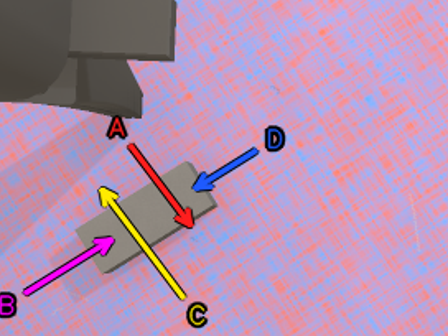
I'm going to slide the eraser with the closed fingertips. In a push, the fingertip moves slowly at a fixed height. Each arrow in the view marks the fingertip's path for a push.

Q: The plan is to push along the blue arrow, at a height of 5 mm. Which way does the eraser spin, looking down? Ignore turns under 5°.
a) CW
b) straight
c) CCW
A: b
